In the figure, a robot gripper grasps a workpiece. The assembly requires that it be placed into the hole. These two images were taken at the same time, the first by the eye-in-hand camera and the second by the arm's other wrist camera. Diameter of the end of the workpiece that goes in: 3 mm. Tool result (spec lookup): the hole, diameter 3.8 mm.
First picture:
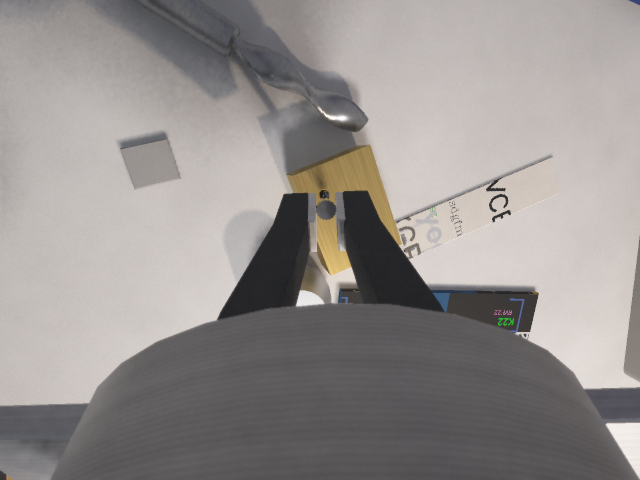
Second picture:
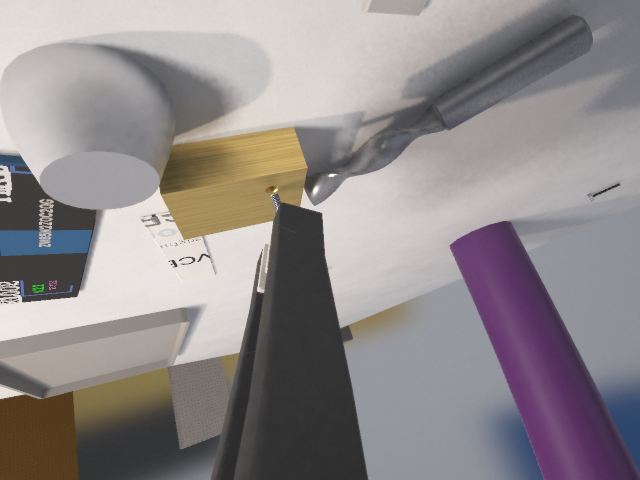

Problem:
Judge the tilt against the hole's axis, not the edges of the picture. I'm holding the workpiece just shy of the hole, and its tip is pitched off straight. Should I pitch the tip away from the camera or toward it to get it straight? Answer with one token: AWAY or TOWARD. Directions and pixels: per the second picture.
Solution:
TOWARD
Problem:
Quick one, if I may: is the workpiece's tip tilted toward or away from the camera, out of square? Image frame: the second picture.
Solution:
Away
